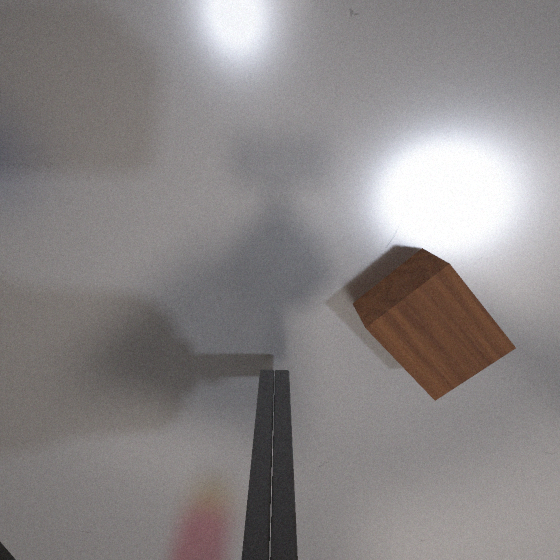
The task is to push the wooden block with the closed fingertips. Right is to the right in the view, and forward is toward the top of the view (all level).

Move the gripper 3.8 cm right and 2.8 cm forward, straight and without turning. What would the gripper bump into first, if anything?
The wooden block

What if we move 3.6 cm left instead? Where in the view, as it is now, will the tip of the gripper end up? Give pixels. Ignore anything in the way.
(178, 380)

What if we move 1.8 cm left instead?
(225, 380)

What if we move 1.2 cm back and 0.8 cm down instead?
(274, 390)

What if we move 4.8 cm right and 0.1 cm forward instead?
(402, 378)
